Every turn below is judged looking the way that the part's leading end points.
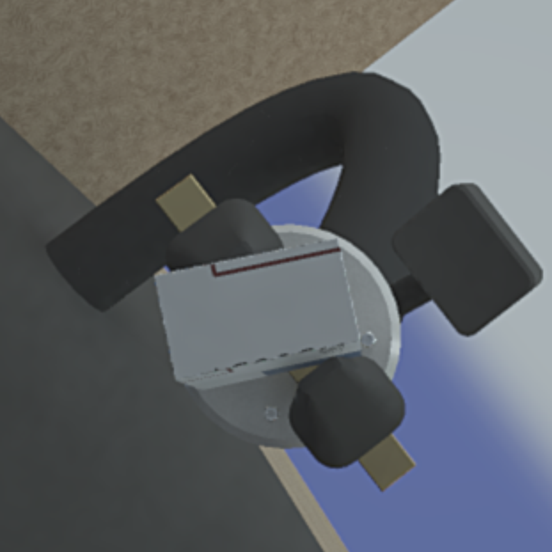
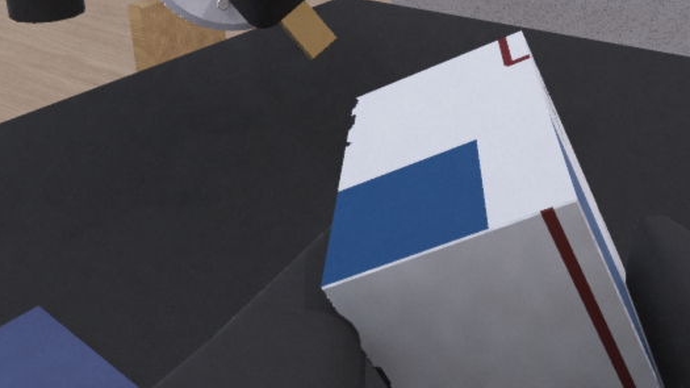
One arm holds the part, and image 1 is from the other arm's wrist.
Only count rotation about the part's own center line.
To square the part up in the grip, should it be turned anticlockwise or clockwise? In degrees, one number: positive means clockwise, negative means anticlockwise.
25
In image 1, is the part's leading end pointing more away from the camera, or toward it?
toward
